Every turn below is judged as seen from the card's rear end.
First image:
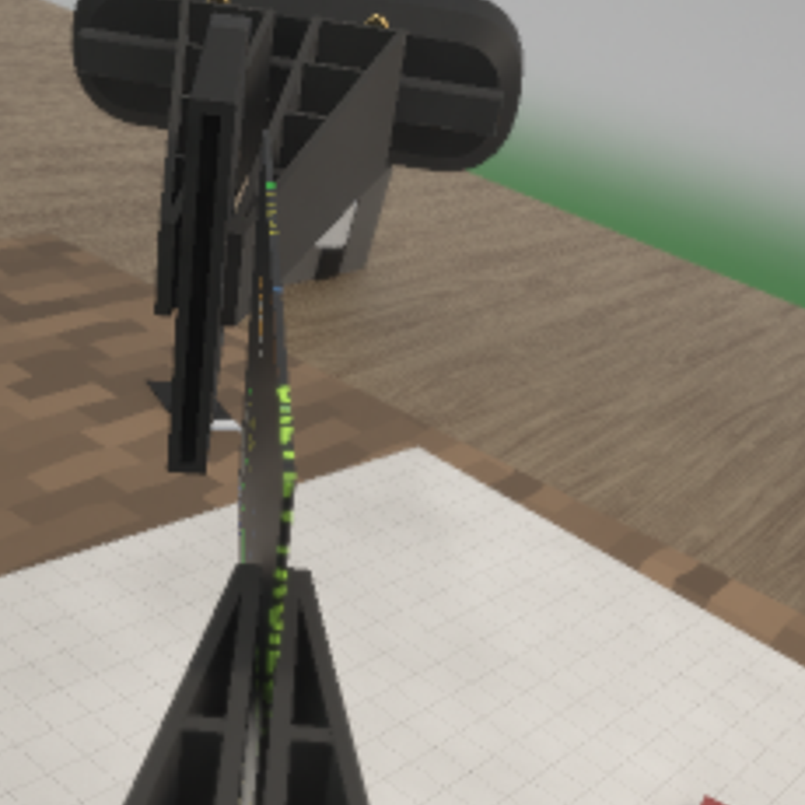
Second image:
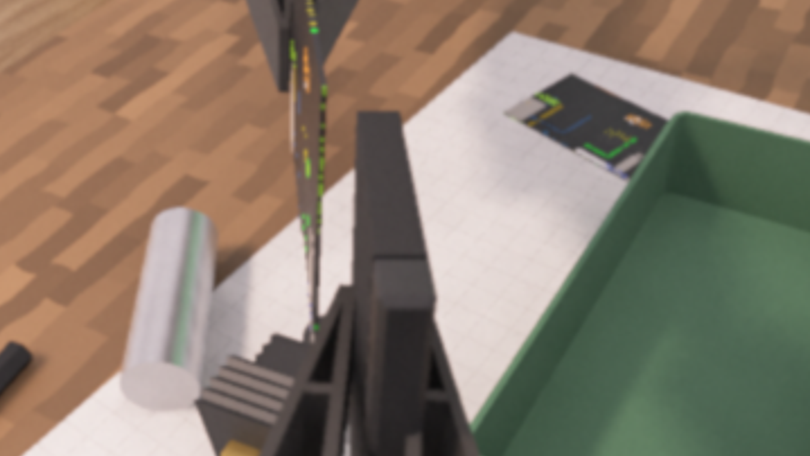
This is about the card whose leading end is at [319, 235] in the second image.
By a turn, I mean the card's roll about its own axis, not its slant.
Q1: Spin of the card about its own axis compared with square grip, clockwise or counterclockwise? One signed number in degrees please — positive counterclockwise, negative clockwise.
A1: 0

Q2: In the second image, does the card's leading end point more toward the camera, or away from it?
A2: Toward
